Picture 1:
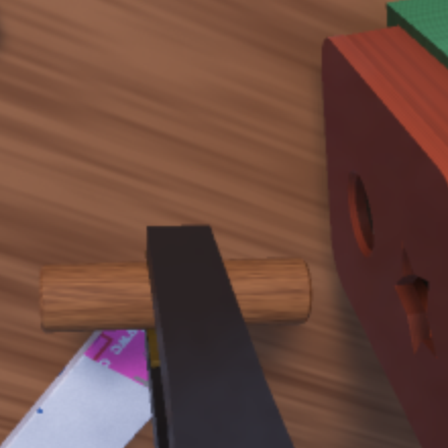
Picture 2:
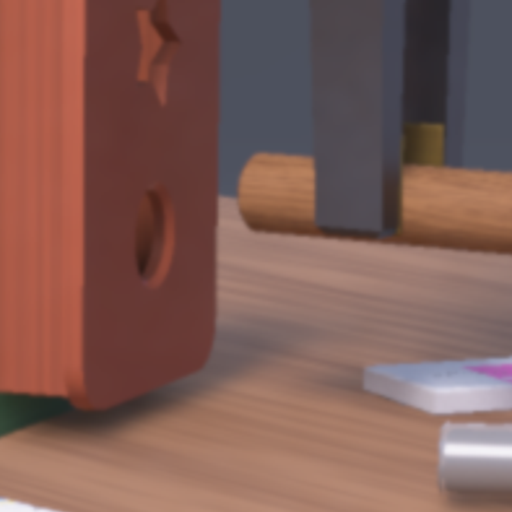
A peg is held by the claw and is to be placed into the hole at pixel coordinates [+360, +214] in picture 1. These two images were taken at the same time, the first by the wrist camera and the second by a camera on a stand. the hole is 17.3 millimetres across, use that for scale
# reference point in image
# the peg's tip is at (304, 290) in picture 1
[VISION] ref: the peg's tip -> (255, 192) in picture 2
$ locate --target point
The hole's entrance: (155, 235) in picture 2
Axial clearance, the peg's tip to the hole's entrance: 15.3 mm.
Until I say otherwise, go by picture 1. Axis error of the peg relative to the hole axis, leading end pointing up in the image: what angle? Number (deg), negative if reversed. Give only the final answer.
-8
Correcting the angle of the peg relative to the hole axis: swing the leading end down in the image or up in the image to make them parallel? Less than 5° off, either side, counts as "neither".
Up
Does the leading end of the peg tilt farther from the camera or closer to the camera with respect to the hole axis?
Farther
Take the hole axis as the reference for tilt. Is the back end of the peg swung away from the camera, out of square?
No
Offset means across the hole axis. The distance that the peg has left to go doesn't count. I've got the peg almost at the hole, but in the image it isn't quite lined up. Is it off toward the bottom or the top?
bottom
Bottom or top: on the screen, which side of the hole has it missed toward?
bottom
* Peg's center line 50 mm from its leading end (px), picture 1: (80, 297)
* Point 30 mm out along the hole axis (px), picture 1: (228, 237)
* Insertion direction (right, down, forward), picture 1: [0.98, -0.18, -0.02]
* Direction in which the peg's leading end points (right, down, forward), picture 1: [1.00, -0.03, 0.07]
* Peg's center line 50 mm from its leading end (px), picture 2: (492, 212)
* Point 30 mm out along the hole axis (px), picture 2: (306, 245)
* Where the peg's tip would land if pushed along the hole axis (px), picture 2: (179, 188)
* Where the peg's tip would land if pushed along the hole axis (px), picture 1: (371, 278)
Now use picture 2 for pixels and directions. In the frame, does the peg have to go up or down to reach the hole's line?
It has to go down in the frame.
